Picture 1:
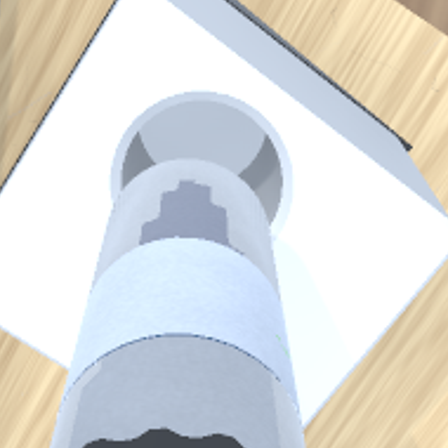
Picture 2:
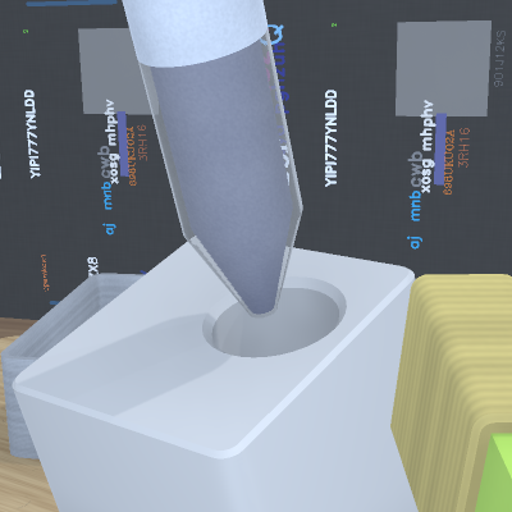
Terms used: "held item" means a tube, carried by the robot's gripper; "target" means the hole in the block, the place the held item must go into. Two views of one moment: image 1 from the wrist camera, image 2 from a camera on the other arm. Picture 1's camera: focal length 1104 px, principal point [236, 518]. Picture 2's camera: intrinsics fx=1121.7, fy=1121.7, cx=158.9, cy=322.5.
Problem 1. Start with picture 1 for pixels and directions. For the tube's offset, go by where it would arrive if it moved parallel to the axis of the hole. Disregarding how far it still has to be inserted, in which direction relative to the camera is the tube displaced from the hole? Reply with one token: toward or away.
away
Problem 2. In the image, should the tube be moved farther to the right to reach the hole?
Yes
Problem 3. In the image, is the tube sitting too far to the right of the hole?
No
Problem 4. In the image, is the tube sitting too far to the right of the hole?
No
